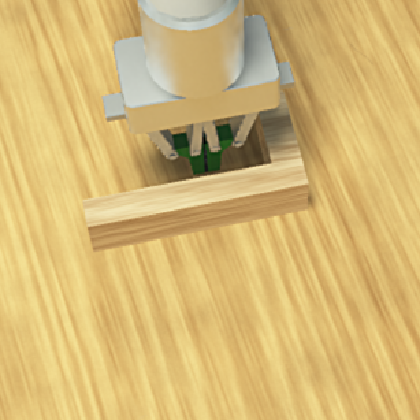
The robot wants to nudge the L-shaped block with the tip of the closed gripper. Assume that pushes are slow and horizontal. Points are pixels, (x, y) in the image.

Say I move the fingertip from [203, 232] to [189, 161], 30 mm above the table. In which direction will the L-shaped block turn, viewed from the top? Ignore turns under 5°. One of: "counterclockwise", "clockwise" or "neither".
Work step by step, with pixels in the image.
In the image, it goes mostly up.
The center of mass is at [219, 187]. Projected to the push's height, it's at [218, 177].
The push's line passes left of the center of mass.
Pushing up, left of the center of mass, turns it clockwise.
Answer: clockwise
